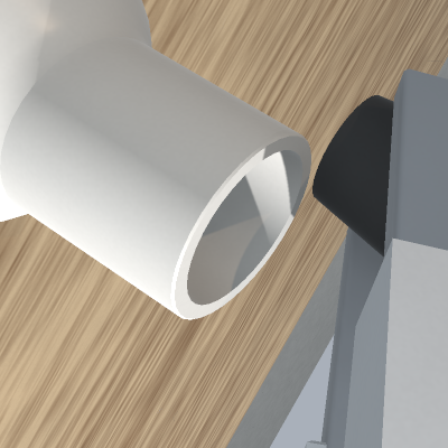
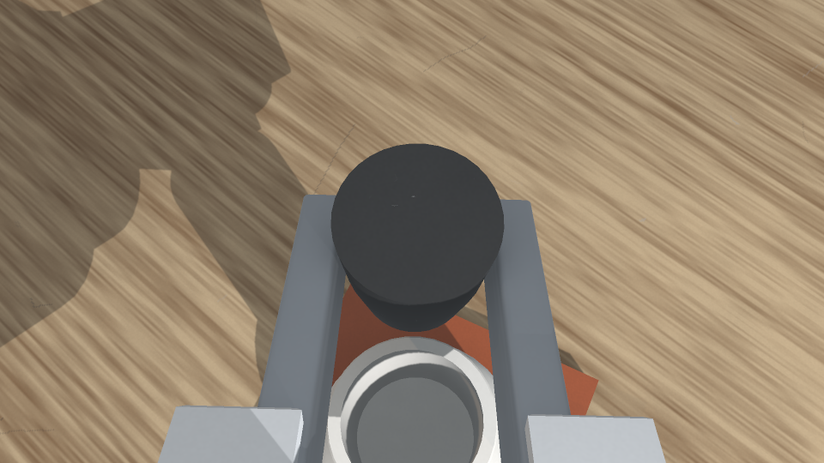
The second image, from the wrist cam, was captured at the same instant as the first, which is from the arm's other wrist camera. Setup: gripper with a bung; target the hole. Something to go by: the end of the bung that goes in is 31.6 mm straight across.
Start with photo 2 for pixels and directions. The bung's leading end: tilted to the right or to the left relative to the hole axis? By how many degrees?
2° left
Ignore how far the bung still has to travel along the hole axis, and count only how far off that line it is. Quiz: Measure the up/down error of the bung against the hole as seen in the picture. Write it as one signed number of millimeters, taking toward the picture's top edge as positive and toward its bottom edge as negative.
+33.7 mm
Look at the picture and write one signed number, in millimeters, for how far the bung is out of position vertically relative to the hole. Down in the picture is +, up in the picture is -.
-33.7 mm
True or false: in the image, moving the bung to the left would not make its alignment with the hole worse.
True
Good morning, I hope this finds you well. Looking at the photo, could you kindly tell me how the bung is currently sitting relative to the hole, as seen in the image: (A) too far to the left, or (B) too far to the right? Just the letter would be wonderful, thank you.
B
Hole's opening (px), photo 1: (249, 227)
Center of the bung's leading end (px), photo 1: (349, 147)
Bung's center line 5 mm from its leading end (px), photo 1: (367, 159)
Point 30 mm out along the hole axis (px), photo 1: (386, 313)
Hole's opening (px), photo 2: (411, 420)
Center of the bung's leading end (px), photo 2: (414, 278)
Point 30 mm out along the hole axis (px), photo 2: (407, 402)
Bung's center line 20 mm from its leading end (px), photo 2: (415, 251)
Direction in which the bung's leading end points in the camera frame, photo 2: [-0.01, 0.36, 0.93]
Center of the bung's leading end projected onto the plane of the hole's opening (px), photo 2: (414, 279)
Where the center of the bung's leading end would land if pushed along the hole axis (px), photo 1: (346, 146)
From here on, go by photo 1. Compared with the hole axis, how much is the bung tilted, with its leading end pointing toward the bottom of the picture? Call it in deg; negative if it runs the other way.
-2
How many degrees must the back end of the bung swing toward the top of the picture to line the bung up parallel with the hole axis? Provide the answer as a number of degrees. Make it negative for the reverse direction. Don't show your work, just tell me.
2
